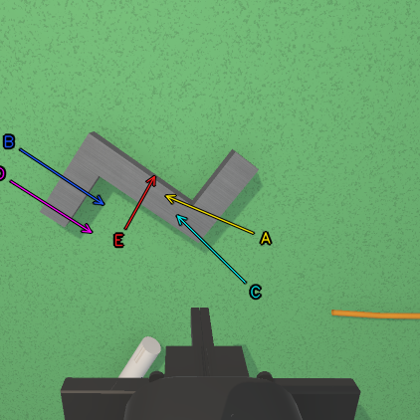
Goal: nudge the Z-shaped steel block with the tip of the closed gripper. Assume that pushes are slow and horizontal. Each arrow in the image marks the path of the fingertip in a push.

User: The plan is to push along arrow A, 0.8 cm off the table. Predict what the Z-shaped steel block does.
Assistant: It slides along with almost no turn.
